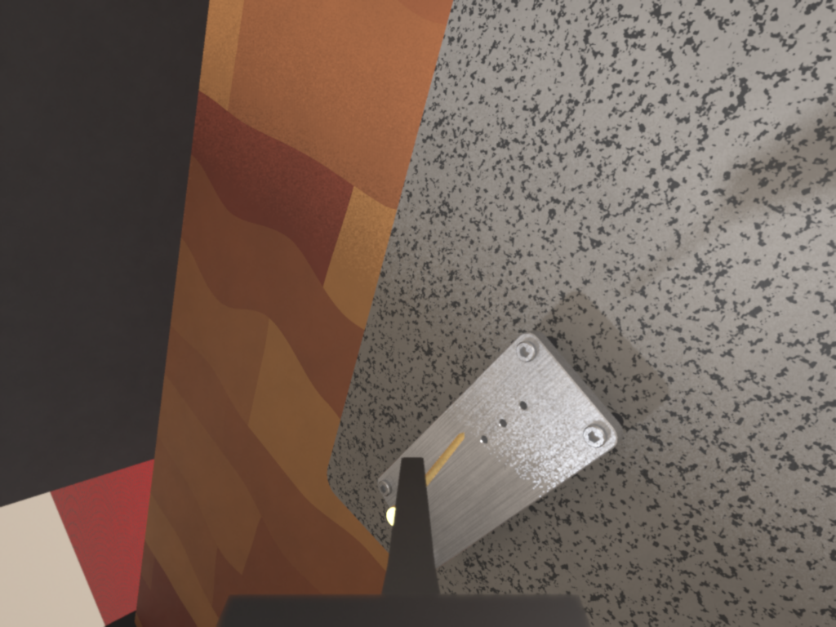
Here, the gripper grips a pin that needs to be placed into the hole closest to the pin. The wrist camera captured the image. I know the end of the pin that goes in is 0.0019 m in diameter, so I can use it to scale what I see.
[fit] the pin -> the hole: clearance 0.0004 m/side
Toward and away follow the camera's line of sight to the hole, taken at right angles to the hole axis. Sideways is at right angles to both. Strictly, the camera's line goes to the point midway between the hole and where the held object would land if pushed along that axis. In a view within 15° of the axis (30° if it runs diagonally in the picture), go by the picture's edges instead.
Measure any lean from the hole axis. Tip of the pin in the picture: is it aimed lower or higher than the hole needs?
higher
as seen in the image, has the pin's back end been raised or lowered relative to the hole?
it's been lowered.
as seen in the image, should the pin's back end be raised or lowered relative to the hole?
it should be raised.
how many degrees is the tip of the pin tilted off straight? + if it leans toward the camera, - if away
-15°
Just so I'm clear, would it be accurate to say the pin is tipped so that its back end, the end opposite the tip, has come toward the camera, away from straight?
Yes
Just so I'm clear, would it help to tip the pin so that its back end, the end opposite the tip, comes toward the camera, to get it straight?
No
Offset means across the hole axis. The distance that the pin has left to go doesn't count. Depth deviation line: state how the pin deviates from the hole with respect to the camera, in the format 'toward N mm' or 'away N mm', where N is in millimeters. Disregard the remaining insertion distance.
away 2.2 mm
